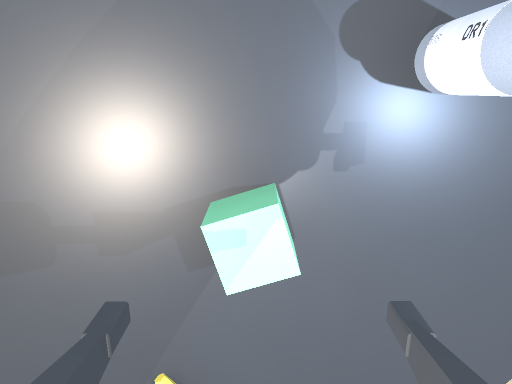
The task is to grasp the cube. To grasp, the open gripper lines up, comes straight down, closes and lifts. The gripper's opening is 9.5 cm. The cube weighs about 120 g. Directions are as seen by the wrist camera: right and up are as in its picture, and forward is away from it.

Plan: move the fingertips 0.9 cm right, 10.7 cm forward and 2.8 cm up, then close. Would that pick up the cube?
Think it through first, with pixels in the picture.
Open fingertips: (199, 216) and (341, 215)
Their height above the table: 3.5 cm
Way in: clear.
The fingers overlap it by 1.6 cm from their tips.
Width at the pads: 5.1 cm
Once gripped, the pads press on it head-on.
Weight: about 120 g
Center of mass: (252, 235), 2.0 cm horizontally from the middle of where it's gripped
The pads can hold that.
Answer: Yes.

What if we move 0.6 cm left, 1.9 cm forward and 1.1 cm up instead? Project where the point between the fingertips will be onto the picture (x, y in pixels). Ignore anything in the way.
(242, 269)

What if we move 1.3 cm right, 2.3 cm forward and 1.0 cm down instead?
(287, 316)
